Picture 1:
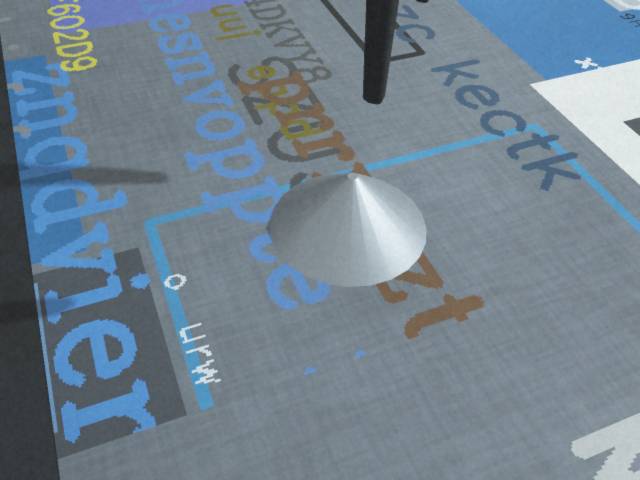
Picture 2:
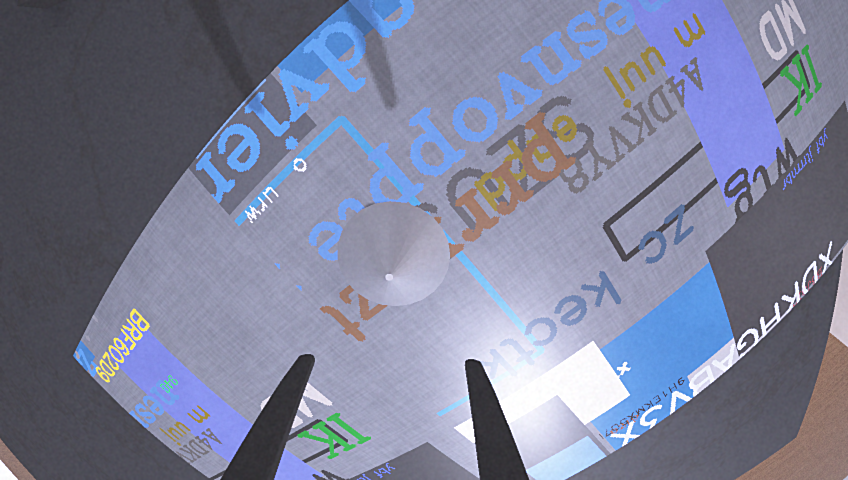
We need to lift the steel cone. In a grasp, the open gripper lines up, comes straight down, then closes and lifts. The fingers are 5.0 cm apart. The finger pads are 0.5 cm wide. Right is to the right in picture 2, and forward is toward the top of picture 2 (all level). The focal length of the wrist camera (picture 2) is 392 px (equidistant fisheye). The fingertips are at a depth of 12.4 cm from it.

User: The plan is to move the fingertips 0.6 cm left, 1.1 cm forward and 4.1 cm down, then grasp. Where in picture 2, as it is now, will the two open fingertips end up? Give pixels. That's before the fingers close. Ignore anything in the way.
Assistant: (320, 276) and (442, 279)

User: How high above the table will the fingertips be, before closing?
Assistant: 2.8 cm

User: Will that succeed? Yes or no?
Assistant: No
